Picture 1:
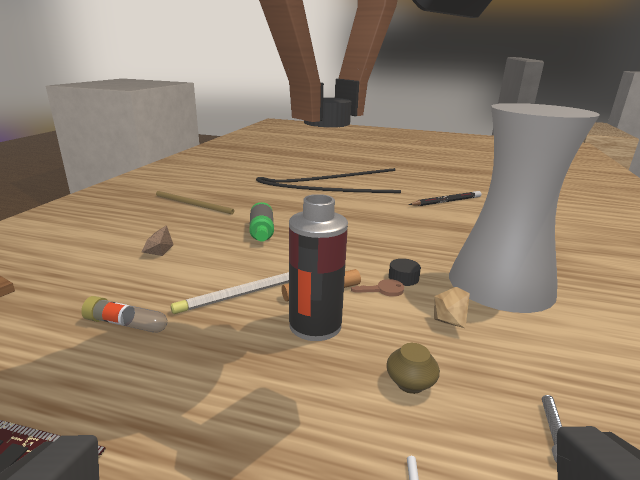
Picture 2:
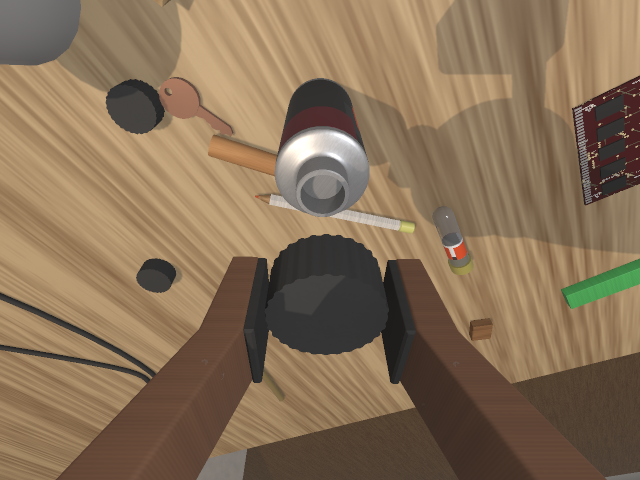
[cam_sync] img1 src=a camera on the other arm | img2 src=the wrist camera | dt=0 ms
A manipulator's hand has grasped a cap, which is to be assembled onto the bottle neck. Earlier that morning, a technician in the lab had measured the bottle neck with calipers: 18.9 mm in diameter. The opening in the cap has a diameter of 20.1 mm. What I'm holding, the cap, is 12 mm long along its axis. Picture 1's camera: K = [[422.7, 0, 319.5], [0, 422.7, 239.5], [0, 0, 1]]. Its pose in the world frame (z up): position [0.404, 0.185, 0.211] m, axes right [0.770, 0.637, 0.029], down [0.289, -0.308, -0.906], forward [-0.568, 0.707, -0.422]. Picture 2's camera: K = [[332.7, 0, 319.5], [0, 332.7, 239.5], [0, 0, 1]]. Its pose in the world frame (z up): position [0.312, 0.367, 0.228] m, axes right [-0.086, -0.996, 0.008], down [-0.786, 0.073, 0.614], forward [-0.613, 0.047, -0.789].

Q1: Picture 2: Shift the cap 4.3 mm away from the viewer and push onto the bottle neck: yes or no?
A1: Yes. It's already straight, so go ahead.
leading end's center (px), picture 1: (327,123)
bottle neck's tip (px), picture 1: (319,199)
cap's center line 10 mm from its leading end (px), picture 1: (327,104)
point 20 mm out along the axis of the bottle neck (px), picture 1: (320,166)
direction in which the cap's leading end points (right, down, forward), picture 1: [-0.03, 0.91, 0.42]
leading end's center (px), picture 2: (325,277)
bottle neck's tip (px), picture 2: (322,195)
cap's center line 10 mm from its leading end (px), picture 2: (326,311)
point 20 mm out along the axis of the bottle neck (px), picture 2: (323,229)
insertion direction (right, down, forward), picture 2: [-0.01, -0.61, 0.79]
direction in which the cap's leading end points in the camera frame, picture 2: [-0.01, -0.61, 0.79]
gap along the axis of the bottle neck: 44.9 mm
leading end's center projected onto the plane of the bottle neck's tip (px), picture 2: (322,184)
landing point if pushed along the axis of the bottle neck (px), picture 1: (324,201)
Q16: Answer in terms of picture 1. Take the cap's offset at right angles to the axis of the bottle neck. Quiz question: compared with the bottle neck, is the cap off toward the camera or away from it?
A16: Toward it
